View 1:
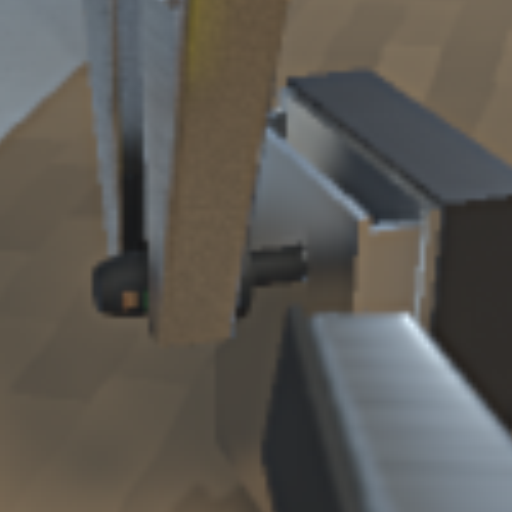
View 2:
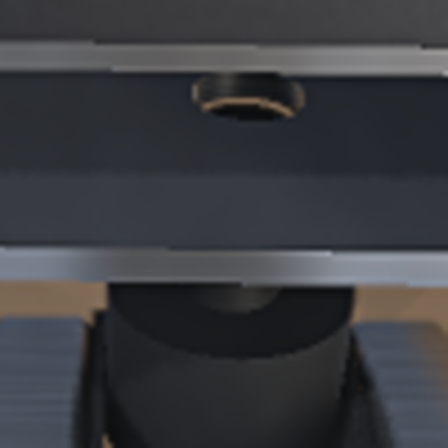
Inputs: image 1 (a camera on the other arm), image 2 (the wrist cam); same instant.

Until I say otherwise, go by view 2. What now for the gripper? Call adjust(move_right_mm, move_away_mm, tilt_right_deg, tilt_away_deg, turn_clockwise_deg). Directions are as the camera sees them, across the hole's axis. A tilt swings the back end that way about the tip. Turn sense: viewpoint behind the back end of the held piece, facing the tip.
adjust(0.0, 0.0, 0, 0, 0)
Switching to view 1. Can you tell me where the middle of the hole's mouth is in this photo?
(301, 262)
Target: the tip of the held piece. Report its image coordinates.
(300, 263)
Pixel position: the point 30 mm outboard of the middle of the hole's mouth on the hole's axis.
(142, 283)
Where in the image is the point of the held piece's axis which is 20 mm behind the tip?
(194, 276)
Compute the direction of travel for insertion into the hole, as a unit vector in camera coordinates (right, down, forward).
[0.98, -0.14, 0.12]
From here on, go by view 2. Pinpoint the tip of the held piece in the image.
(245, 125)
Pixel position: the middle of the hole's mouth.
(245, 123)
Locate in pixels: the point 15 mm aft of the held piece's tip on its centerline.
(227, 317)
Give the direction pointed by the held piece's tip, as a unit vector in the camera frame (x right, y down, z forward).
[0.01, -0.77, -0.64]
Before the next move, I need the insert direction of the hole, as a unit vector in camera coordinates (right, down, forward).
[0.01, -0.77, -0.64]
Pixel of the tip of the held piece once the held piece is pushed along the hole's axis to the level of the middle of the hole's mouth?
(245, 123)
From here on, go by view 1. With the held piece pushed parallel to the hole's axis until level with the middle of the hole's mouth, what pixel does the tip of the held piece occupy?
(301, 262)
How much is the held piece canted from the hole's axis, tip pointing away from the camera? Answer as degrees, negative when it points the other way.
0
